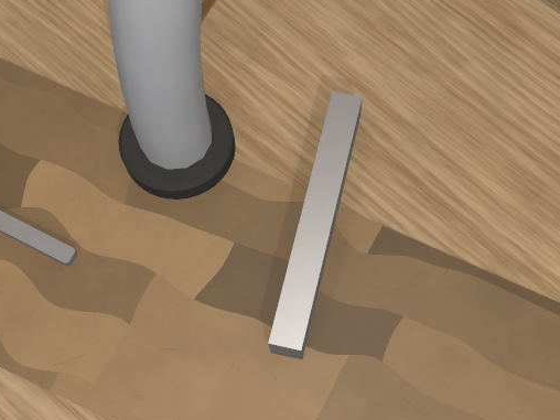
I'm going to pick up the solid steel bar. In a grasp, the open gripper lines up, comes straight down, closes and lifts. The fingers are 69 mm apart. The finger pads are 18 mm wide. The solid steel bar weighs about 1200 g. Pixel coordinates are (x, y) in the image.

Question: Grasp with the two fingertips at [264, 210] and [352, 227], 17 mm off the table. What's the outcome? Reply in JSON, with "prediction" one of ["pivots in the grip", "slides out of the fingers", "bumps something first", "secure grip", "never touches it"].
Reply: {"prediction": "secure grip"}
